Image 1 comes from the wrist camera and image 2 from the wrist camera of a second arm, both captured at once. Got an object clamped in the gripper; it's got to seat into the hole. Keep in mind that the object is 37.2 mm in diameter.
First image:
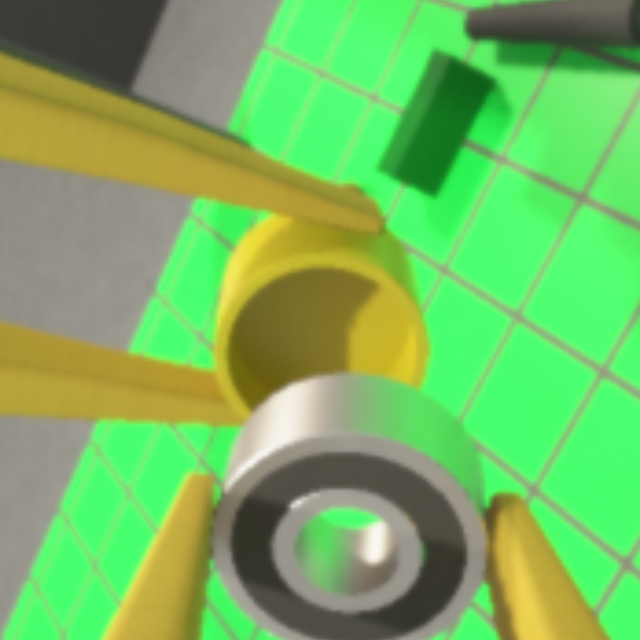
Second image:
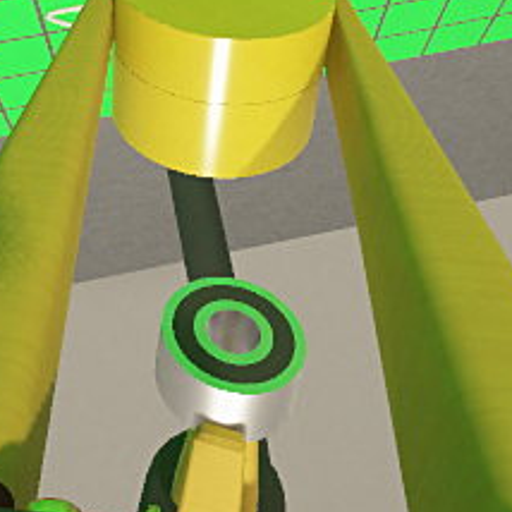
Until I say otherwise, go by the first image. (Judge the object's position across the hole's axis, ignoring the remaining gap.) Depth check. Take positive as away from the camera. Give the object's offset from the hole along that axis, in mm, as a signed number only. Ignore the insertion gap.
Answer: -11.2

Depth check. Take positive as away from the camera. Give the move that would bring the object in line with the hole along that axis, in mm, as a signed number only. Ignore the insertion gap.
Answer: +11.2

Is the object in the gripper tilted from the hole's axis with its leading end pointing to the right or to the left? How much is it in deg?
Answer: right, 5°

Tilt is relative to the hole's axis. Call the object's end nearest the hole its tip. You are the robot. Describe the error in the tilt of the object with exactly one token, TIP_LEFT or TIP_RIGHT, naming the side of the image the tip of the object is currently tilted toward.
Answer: TIP_RIGHT

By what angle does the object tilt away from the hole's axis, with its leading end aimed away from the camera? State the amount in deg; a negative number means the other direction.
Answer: -1
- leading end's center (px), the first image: (354, 487)
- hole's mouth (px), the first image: (320, 356)
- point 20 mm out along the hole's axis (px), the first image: (321, 401)
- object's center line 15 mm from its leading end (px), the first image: (347, 547)
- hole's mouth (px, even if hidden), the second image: (210, 110)
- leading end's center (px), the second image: (233, 330)
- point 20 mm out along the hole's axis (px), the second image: (202, 181)
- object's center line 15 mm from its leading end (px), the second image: (225, 373)
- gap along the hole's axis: 69.3 mm
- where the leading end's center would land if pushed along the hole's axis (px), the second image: (266, 111)
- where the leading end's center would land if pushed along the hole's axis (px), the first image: (343, 303)

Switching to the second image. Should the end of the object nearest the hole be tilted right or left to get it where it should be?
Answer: left
